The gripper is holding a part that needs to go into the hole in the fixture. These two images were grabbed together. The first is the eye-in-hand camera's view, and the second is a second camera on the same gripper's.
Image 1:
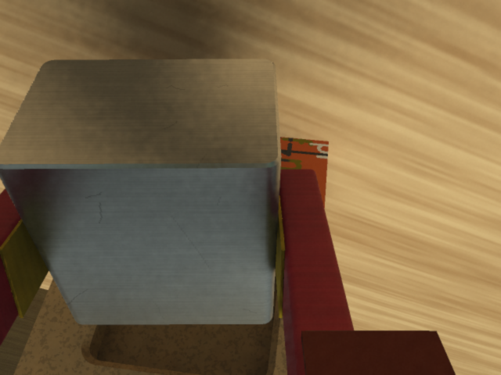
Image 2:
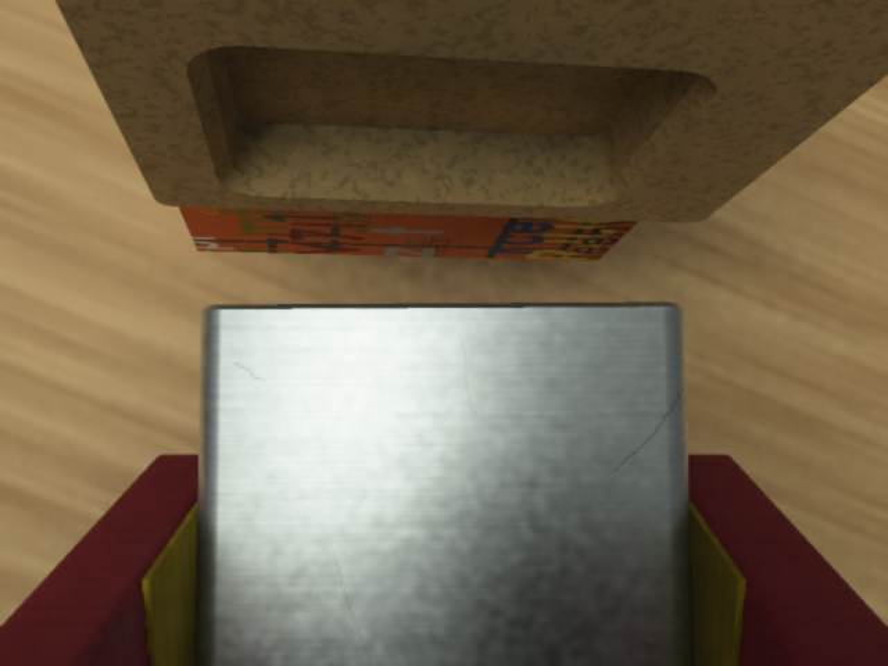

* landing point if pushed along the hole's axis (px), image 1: [188, 301]
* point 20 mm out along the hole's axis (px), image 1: [178, 279]
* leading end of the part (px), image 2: [442, 319]
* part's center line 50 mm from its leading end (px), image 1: [152, 128]
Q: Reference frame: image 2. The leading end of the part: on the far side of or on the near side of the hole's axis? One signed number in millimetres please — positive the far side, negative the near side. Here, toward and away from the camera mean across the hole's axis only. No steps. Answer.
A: 2
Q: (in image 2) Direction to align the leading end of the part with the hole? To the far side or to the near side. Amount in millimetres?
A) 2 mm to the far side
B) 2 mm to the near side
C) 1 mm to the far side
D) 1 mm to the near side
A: B
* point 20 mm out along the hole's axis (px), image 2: [445, 300]
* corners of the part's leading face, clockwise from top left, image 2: [201, 304], [682, 301], [619, 330], [265, 332]
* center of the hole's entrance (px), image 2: [442, 143]
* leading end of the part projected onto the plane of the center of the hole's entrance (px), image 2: [439, 150]
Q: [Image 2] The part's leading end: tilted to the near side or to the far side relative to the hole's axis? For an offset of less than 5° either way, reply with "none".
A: near side
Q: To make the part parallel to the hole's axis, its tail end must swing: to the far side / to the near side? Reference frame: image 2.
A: near side
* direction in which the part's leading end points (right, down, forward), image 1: [0.01, 0.69, 0.72]
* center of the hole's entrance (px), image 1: [187, 308]
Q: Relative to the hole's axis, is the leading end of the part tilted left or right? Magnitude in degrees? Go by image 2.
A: right, 1°
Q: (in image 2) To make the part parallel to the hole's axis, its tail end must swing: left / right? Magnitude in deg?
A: right, 1°
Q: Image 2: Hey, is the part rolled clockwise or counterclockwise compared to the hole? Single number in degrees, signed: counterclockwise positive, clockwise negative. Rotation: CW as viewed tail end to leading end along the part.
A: 8
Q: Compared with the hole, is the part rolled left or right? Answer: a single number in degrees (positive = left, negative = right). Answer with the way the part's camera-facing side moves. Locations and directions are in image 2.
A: 8
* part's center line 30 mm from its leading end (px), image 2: [444, 572]
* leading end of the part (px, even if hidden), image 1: [179, 269]
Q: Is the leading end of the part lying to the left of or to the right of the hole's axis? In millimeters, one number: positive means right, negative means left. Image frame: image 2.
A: 0
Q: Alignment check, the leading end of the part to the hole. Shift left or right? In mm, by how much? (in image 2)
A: 0 mm
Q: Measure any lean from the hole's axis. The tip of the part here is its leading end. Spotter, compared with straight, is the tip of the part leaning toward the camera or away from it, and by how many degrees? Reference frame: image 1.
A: Toward the camera, 7°
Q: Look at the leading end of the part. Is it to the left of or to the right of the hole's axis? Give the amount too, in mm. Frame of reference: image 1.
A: right, 1 mm
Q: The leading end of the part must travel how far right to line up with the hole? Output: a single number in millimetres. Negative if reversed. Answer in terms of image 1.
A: -1
